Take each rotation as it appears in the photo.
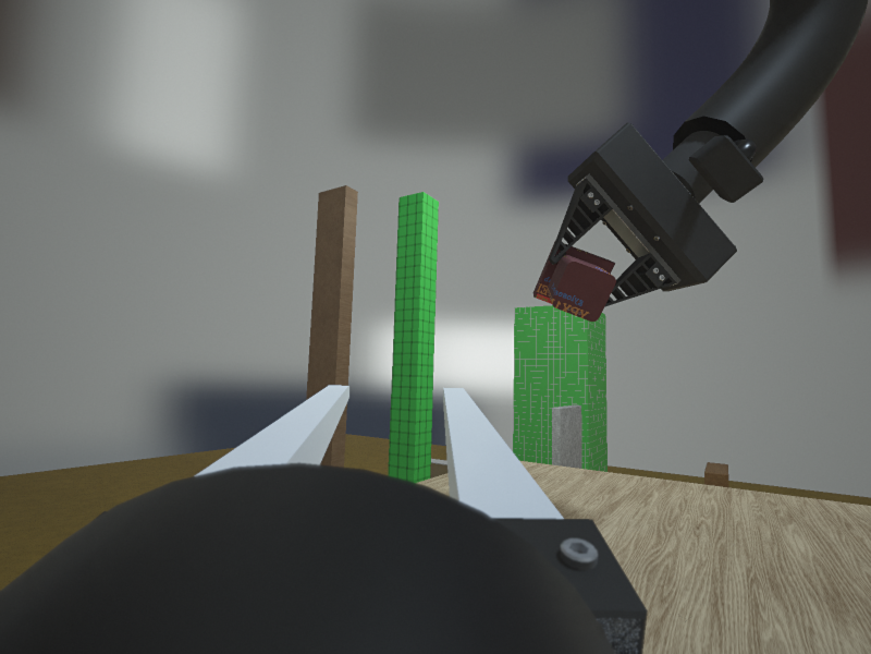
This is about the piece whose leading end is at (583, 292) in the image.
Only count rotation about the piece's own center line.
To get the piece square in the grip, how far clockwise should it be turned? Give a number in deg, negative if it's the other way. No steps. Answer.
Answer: +28
